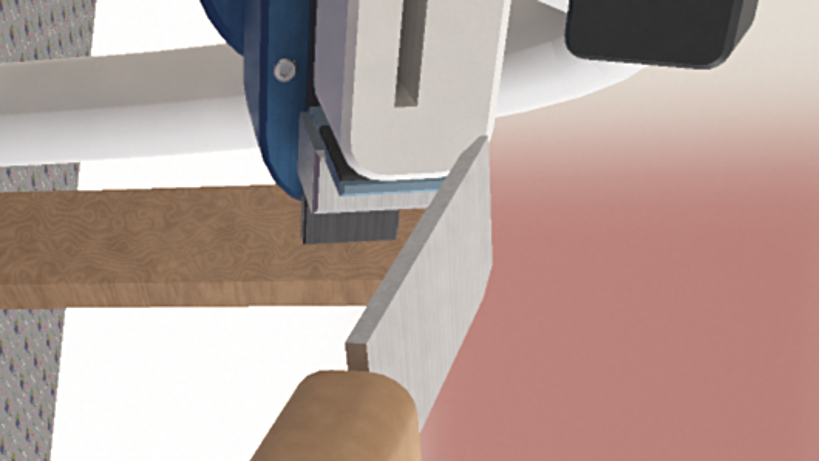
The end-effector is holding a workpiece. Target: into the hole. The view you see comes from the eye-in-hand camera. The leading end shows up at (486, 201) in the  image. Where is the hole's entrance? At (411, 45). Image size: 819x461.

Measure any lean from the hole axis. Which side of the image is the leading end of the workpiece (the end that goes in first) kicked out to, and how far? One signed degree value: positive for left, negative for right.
-26.1°

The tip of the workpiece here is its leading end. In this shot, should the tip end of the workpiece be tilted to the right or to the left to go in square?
It should be tilted to the left.

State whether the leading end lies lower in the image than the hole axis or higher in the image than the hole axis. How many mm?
5 mm lower

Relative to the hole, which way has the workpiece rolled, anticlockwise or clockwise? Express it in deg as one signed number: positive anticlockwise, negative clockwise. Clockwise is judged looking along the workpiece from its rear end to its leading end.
8.8

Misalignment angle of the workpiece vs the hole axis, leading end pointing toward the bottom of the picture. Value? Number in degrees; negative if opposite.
-3.6

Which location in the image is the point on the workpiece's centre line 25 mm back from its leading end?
(437, 294)

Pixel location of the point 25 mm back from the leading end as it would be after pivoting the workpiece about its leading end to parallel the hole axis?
(549, 294)

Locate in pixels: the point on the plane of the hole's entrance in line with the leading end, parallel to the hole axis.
(399, 75)

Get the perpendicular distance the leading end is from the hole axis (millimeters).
5
